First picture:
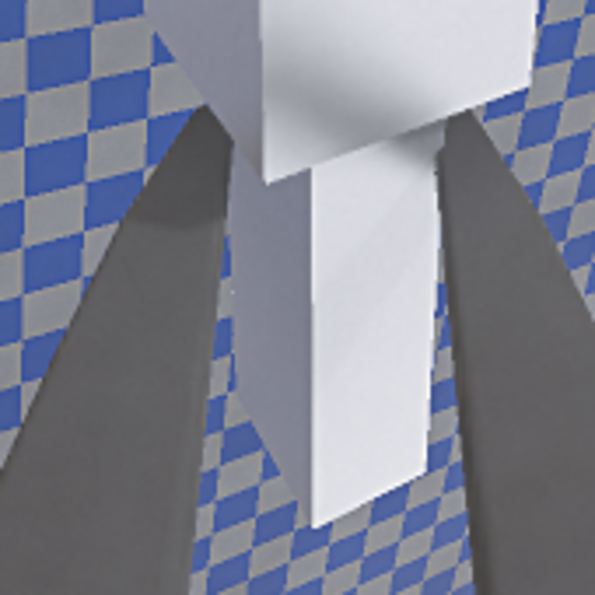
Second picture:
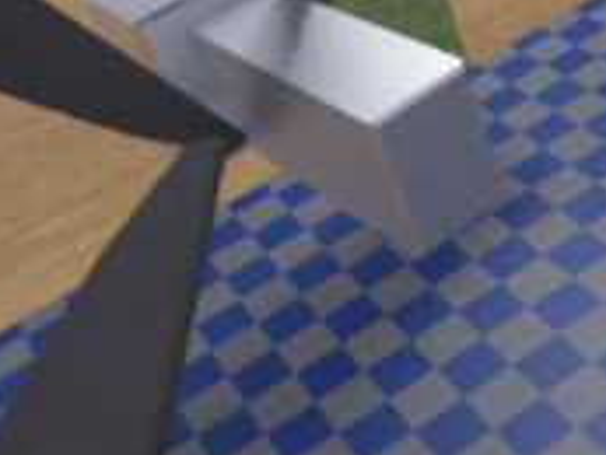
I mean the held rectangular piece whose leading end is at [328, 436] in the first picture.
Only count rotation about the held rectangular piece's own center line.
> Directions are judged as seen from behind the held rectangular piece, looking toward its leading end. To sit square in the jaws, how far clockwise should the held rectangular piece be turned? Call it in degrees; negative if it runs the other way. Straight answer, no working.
+29

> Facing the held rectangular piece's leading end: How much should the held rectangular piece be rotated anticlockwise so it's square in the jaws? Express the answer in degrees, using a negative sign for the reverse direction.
+29

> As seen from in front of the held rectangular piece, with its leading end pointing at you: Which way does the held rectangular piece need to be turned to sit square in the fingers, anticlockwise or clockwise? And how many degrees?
Anticlockwise, 29°

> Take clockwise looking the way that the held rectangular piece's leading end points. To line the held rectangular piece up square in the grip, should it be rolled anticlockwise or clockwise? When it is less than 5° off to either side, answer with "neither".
Clockwise
